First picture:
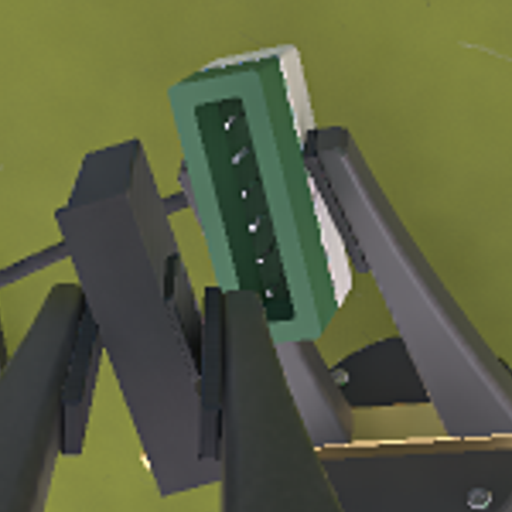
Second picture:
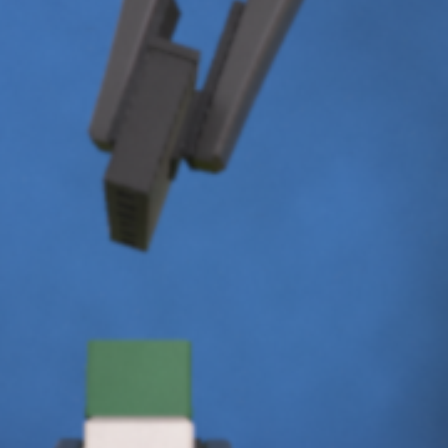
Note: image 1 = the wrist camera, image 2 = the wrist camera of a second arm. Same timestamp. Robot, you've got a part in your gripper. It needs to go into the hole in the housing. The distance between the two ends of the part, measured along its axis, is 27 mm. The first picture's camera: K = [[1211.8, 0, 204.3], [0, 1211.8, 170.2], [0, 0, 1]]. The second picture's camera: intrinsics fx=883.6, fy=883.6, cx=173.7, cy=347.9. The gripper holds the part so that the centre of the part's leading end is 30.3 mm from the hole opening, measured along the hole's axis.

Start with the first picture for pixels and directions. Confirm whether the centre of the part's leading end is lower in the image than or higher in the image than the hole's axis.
Higher
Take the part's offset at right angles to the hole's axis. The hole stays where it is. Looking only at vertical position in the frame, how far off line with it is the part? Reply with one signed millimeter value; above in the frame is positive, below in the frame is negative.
+1 mm
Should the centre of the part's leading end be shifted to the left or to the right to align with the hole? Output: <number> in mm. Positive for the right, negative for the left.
4
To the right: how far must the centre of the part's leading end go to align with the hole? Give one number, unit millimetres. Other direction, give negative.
4
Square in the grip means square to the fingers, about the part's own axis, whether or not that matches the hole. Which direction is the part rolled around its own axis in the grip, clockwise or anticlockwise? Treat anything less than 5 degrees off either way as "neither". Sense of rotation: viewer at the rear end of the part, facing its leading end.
Anticlockwise
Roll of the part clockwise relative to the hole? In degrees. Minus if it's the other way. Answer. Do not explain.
-3
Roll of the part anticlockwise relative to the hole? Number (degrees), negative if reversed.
3
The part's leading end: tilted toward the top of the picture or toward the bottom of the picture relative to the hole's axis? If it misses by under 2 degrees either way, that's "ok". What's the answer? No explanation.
ok
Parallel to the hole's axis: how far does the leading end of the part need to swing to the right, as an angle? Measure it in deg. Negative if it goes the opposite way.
19
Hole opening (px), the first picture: x=245, y=213
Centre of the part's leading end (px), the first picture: x=155, y=268
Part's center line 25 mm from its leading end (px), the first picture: x=145, y=343
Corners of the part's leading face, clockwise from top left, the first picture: x=82, y=154, x=139, y=136, x=223, y=376, x=169, y=391
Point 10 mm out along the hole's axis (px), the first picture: x=226, y=233
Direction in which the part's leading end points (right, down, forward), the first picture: [0.01, -0.30, 0.95]
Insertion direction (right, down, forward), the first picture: [0.34, -0.28, 0.90]
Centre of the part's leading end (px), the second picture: x=127, y=220
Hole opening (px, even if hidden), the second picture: x=143, y=373
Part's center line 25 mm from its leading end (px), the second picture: x=168, y=103
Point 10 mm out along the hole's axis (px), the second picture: x=144, y=320
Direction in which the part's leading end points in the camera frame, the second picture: [-0.32, 0.94, -0.15]
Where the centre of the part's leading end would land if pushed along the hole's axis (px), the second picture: x=124, y=376
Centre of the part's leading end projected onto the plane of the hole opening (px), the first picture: x=222, y=205
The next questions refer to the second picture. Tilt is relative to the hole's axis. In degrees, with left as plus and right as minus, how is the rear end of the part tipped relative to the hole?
-18°
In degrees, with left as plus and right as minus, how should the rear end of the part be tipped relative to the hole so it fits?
+18°
